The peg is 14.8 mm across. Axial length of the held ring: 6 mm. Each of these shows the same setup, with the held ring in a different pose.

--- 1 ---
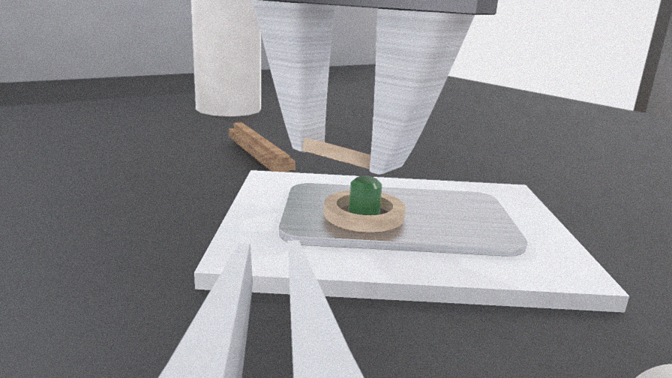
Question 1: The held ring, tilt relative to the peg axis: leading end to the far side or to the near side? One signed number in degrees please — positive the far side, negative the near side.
-17
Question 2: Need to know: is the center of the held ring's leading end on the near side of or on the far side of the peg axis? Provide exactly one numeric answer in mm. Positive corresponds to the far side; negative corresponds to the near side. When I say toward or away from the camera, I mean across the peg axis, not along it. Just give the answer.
-3.8
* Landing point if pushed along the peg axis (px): (341, 180)
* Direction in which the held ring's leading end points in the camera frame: [-0.26, 0.96, 0.06]

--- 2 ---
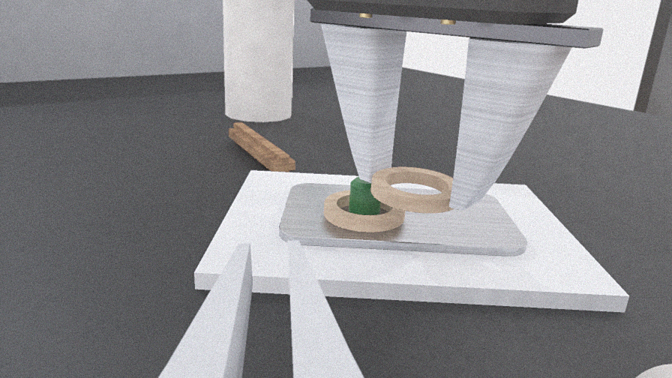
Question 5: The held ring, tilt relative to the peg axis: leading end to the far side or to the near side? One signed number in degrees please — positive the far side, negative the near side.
1
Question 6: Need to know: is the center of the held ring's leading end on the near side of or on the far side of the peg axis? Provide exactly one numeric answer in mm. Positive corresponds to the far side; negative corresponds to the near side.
-16.5
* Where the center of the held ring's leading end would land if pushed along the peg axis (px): (415, 196)
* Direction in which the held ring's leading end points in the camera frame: [-0.08, 0.92, 0.37]

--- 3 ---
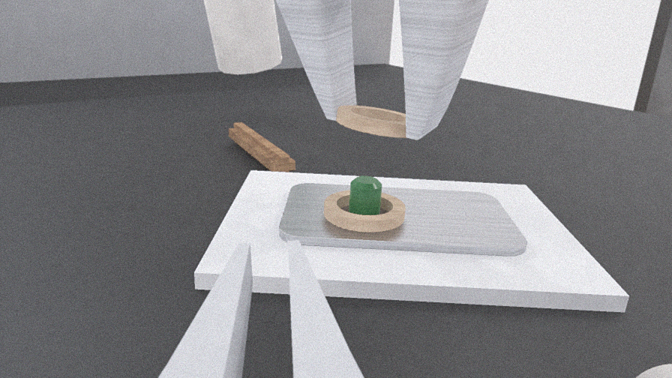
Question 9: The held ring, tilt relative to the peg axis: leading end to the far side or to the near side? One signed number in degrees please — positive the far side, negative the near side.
-3
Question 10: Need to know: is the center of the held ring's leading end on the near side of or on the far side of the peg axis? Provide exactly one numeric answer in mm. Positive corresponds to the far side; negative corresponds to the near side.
5.3
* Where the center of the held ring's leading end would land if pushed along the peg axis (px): (373, 176)
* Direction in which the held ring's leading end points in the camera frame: [-0.15, 0.94, 0.31]

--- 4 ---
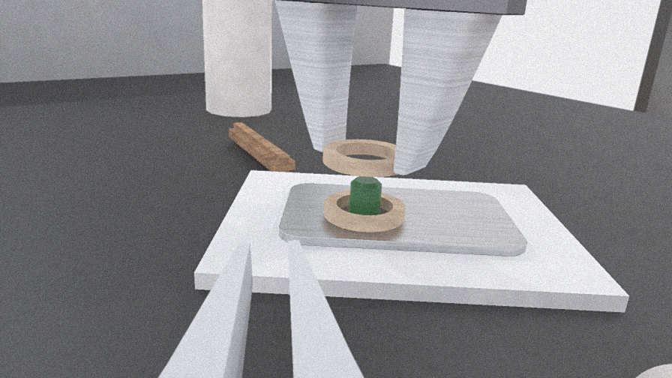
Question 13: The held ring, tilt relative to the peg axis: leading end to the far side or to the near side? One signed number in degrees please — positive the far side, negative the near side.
0
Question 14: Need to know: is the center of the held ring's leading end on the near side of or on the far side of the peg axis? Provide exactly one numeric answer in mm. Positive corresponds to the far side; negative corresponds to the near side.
-3.5
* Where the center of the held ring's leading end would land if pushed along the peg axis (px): (363, 182)
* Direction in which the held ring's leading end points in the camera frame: [-0.05, 0.93, 0.35]

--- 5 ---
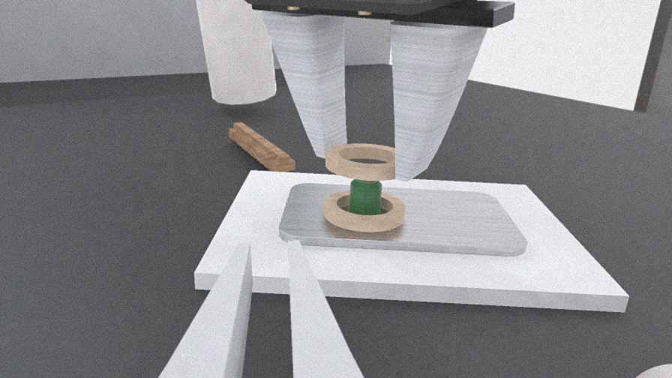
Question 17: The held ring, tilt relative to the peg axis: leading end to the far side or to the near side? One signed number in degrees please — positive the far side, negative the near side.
0
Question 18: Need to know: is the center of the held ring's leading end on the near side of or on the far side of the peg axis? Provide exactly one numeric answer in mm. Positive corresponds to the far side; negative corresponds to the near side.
-2.1
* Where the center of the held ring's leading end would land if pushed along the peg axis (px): (366, 181)
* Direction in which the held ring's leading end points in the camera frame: [-0.05, 0.94, 0.34]

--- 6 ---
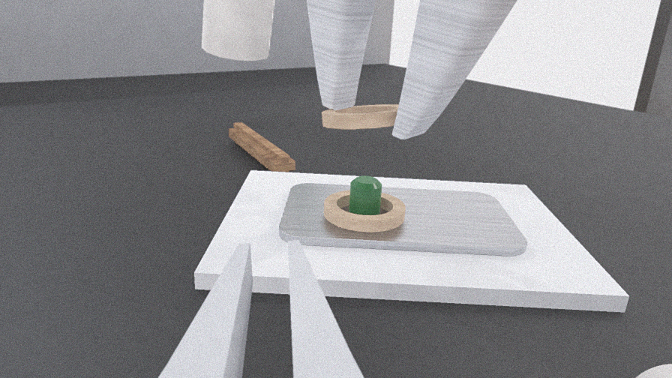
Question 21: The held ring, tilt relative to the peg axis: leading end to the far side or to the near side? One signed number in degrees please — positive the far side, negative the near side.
-6
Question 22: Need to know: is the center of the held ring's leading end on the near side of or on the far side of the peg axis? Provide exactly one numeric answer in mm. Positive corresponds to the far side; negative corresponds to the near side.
-4.9
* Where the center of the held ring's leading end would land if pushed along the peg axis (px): (362, 183)
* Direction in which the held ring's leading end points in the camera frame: [0.07, 0.97, 0.25]

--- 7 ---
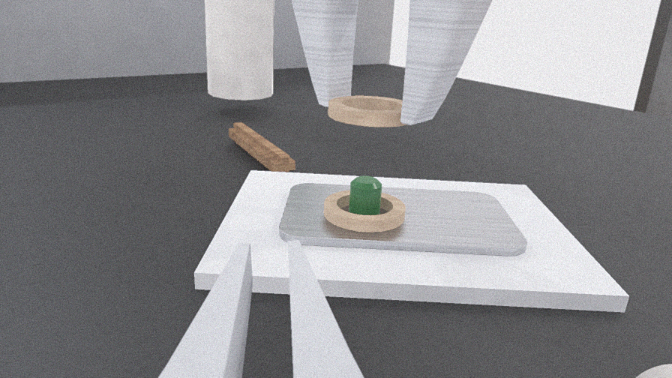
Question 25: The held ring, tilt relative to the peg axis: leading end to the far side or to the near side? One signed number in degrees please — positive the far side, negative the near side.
0
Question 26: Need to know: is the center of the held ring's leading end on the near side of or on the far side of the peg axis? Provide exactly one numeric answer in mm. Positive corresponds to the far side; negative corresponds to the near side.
0.0
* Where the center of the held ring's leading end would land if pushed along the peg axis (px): (366, 179)
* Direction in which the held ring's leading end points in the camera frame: [-0.05, 0.94, 0.35]

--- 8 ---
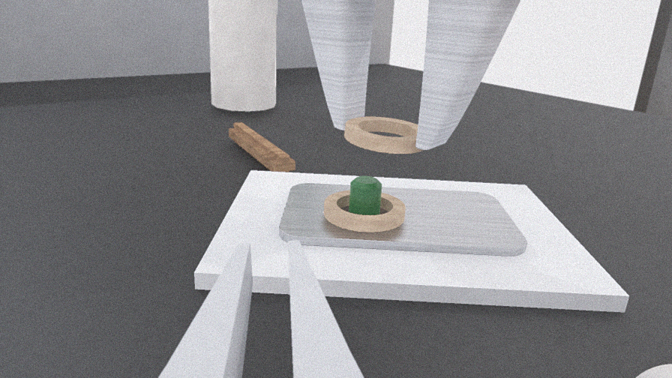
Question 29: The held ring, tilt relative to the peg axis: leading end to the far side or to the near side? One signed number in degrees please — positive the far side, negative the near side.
2
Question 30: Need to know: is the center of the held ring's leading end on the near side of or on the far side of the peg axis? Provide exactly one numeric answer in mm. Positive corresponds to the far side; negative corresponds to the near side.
5.8
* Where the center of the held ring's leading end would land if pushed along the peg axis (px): (382, 176)
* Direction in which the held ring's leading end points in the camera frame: [-0.10, 0.92, 0.38]
